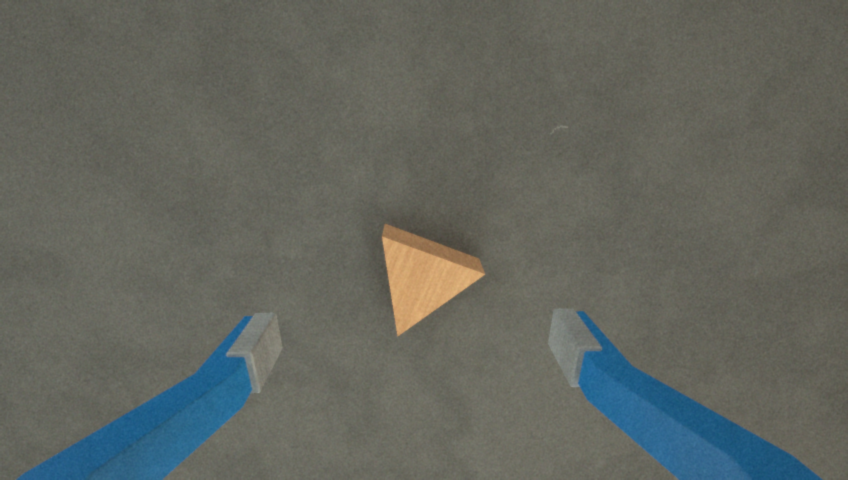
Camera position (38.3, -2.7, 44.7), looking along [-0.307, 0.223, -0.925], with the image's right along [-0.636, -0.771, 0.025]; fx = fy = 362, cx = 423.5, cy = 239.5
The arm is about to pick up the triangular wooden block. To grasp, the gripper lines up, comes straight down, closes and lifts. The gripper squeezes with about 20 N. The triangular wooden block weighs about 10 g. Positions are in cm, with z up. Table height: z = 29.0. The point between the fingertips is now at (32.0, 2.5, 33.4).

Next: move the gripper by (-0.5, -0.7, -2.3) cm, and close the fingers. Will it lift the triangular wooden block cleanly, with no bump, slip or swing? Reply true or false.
false

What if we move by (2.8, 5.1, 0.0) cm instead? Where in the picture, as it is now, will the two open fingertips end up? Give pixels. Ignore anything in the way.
(131, 358) and (398, 353)

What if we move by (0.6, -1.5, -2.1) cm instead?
(311, 271) and (556, 268)

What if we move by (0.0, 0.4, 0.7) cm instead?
(266, 348) and (548, 344)

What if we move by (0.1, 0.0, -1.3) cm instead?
(289, 309) and (537, 305)
